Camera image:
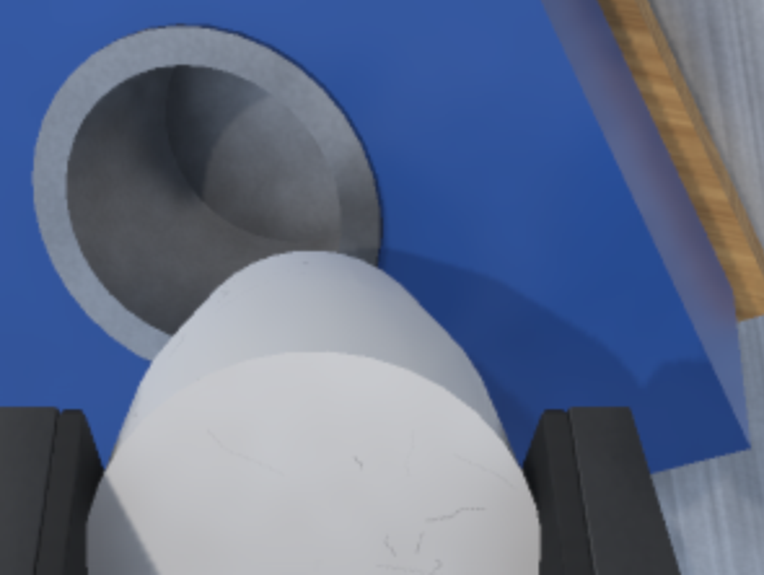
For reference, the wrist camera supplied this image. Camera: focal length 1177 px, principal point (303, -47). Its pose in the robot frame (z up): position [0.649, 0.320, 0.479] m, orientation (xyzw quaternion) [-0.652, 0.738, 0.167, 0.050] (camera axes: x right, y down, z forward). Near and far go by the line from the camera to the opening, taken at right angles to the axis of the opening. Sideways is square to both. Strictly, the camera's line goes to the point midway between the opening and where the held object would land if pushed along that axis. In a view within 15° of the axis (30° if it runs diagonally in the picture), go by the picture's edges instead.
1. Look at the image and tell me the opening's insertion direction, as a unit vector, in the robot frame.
[0.00, 0.00, -1.00]
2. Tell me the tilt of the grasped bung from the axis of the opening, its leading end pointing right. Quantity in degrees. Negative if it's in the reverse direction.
-13
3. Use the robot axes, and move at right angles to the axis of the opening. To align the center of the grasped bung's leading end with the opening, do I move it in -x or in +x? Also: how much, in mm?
+x, 12.3 mm
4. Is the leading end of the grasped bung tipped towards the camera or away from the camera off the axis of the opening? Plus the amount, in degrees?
Away, 11 deg
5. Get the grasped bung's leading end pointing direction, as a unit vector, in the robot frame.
[0.01, 0.29, -0.96]
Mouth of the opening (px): (198, 207)
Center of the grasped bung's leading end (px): (310, 372)
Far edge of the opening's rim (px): (126, 309)
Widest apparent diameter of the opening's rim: 296 px
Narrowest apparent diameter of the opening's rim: 256 px
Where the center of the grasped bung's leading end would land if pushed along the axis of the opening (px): (346, 308)
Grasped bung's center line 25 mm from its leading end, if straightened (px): (222, 531)
